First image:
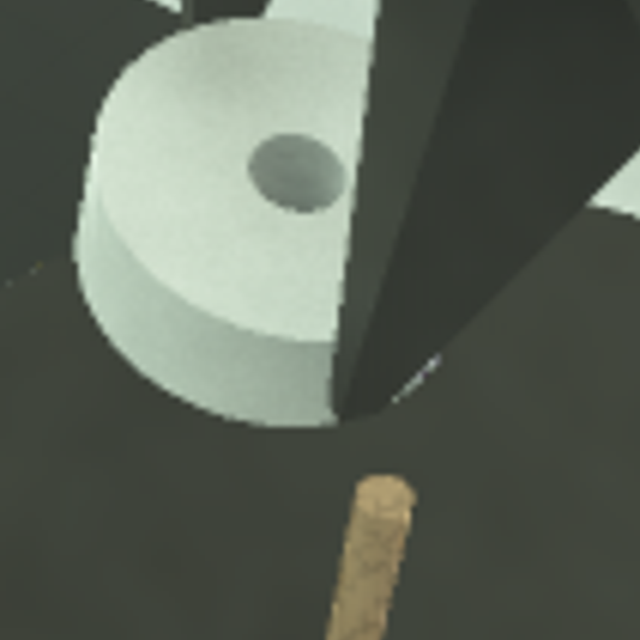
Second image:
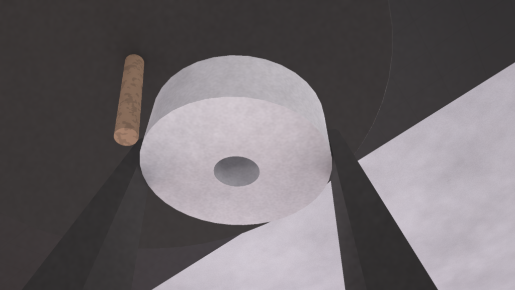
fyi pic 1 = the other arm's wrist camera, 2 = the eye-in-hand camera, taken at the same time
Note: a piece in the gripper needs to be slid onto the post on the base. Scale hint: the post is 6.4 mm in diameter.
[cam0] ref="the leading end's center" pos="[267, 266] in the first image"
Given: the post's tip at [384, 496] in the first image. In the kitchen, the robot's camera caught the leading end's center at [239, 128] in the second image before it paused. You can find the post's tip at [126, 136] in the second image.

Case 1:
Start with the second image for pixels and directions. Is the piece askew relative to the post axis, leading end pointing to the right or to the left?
right

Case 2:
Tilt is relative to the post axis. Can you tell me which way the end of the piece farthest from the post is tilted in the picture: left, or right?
Left

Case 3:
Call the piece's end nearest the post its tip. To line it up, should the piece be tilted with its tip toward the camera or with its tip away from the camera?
Tilt it 4° with its tip away from the camera.

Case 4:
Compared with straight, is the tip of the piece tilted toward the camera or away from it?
The tip is tilted 4° toward the camera.

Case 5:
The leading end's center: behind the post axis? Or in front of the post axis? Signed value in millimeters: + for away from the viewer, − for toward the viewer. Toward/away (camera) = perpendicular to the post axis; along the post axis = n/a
-7.4

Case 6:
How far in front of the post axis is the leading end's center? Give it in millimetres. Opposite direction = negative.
7.4
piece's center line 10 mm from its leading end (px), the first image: [287, 204]
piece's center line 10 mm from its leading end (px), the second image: [237, 156]
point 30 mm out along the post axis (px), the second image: [116, 225]
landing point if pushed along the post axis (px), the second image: [235, 111]
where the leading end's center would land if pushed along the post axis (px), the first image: [261, 317]

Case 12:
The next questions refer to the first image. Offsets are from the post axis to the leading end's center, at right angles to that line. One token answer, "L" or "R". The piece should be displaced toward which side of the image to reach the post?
R

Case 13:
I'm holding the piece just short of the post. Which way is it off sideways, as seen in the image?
Left.
